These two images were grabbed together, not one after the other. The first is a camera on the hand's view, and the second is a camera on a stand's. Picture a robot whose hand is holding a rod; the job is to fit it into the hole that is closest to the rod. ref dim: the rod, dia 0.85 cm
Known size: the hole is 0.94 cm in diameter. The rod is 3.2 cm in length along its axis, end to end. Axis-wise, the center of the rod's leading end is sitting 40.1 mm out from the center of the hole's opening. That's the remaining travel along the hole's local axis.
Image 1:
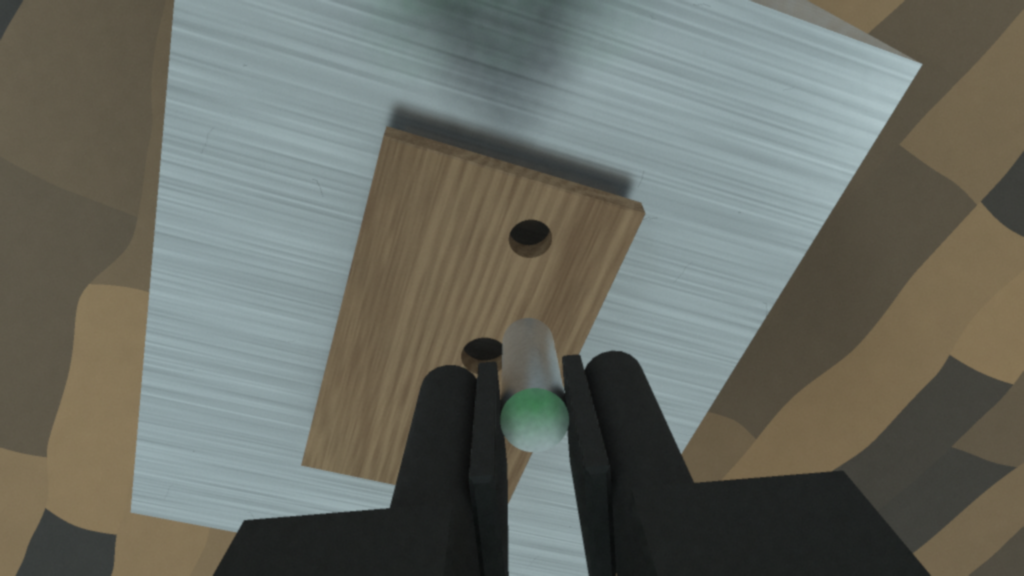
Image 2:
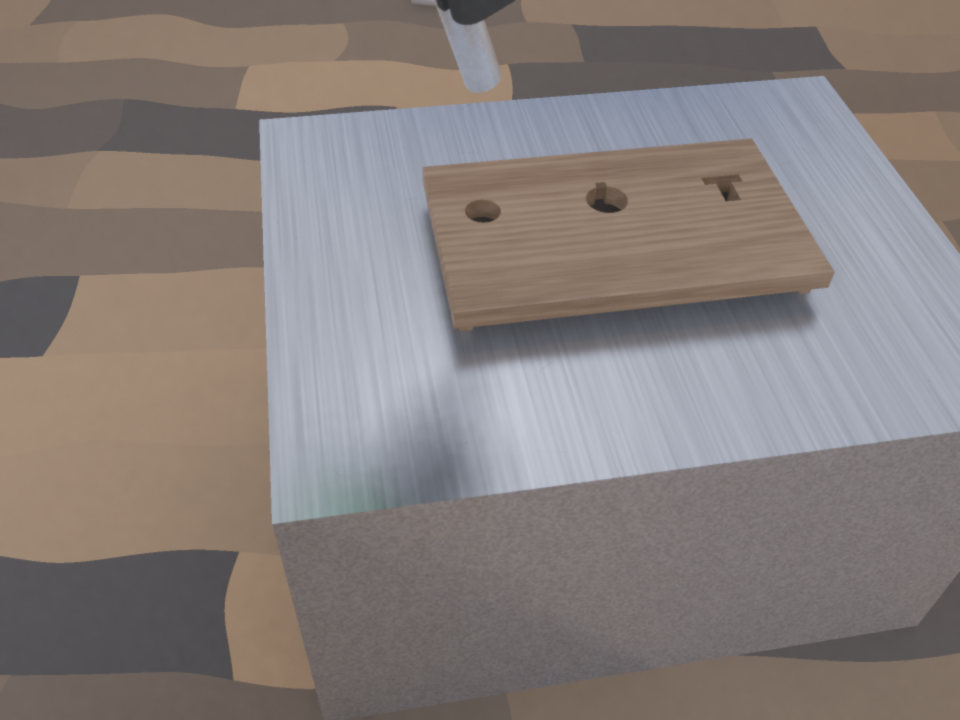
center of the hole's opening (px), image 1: (530, 239)
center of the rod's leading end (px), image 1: (528, 342)
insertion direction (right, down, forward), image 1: [-0.02, -0.53, 0.85]
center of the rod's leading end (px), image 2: (483, 78)
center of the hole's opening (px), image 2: (482, 211)
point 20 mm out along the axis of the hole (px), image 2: (484, 145)
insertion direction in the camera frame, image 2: [-0.03, 0.67, 0.74]
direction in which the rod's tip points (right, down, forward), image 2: [0.26, 0.51, 0.82]
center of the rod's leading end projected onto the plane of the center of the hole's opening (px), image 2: (479, 218)
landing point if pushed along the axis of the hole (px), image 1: (519, 229)
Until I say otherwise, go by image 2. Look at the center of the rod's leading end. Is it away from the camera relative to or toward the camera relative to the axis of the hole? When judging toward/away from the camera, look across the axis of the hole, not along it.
toward
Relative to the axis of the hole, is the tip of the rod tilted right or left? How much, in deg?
right, 16°
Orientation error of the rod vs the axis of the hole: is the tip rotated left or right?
right
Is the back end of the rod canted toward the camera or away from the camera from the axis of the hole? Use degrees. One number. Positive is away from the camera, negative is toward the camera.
-11
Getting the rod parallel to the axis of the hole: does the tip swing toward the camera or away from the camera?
toward
